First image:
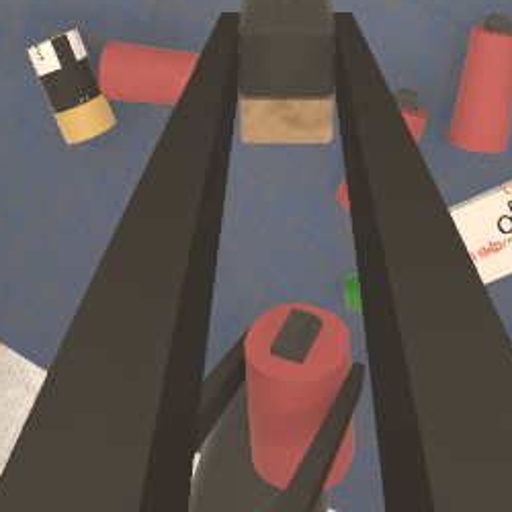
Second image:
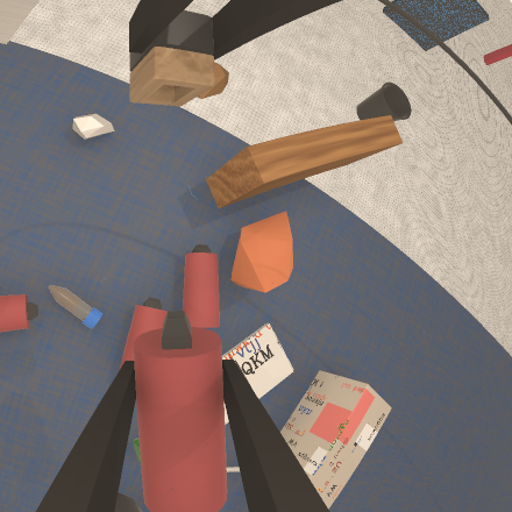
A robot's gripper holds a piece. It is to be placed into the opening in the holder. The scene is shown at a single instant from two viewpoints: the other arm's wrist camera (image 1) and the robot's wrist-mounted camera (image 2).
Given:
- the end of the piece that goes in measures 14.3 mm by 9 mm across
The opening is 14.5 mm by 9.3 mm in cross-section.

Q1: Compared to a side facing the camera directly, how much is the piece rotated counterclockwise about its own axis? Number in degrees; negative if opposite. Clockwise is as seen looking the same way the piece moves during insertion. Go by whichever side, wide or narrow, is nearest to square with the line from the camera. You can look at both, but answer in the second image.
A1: 1.0

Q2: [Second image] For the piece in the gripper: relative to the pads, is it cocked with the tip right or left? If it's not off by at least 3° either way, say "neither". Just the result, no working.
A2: neither

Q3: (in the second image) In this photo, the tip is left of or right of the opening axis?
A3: right

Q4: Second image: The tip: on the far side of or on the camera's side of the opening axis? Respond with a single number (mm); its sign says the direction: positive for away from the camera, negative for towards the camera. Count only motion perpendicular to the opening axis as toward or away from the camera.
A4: 4.6

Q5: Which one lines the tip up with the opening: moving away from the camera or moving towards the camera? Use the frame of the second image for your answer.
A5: towards

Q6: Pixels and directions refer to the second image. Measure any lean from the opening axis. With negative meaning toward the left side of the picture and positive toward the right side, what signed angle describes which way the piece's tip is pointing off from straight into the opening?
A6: -1.5°

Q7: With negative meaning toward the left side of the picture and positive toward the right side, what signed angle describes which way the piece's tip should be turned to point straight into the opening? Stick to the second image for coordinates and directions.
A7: +1.5°

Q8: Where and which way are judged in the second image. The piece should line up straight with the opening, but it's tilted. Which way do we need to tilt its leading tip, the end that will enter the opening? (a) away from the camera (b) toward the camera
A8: a

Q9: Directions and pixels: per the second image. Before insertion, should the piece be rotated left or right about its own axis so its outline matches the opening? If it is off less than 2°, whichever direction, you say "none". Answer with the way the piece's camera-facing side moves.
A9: right

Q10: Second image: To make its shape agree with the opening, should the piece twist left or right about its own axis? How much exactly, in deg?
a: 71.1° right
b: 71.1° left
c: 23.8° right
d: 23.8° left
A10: c
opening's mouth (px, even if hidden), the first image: [286, 114]
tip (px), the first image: [296, 321]
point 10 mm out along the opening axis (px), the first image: [286, 154]
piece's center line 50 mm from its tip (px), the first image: [301, 418]
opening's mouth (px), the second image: [169, 94]
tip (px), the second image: [175, 314]
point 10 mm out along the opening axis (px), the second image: [170, 125]
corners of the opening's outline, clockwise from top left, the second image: [145, 99], [164, 84], [195, 88], [174, 102]
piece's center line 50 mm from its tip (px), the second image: [182, 447]
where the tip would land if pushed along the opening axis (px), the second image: [172, 98]
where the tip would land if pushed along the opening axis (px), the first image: [298, 104]

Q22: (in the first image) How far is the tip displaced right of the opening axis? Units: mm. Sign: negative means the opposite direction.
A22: 2.4

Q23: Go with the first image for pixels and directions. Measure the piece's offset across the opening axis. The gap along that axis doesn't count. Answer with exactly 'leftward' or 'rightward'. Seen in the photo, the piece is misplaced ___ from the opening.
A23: rightward
